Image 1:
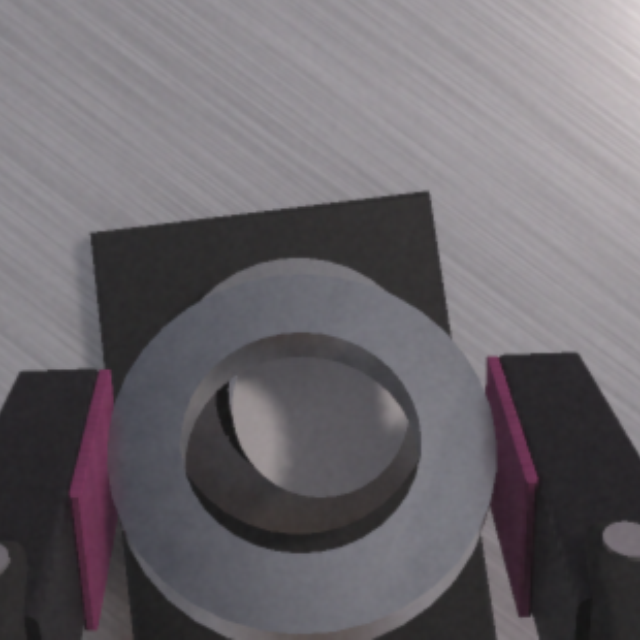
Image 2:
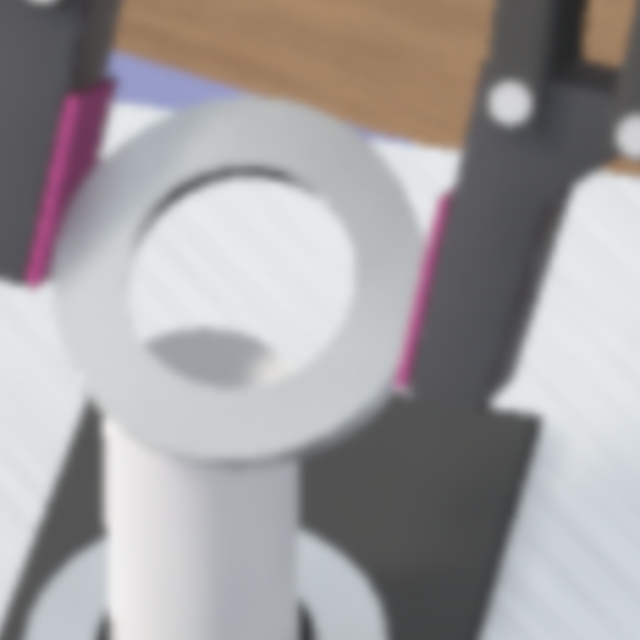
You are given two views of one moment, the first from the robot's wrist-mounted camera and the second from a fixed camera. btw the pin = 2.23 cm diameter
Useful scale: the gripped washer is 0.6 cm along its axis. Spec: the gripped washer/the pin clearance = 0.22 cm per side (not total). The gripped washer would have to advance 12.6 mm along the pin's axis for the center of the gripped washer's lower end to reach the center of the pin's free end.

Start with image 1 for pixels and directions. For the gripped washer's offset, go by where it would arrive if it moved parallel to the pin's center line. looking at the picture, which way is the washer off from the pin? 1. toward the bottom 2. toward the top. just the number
1

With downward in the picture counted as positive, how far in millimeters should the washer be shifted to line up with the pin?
-5 mm

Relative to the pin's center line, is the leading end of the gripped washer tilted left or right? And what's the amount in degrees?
Right, 4°

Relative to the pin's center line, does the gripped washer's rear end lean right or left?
Left

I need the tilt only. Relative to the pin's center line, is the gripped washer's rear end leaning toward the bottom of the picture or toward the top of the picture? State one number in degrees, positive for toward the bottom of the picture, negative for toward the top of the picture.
-31
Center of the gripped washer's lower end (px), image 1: (301, 458)
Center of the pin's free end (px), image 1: (321, 405)
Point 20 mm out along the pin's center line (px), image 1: (336, 414)
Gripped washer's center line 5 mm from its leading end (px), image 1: (300, 438)
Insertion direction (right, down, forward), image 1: [-0.05, 0.16, 0.99]
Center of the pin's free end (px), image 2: (201, 392)
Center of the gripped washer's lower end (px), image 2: (244, 289)
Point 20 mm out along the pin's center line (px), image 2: (199, 265)
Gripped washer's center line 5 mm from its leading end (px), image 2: (239, 277)
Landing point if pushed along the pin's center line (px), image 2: (245, 369)
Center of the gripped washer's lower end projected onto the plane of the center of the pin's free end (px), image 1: (294, 449)

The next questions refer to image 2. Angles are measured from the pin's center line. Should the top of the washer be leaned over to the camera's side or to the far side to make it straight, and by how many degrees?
To the far side, 30 degrees.
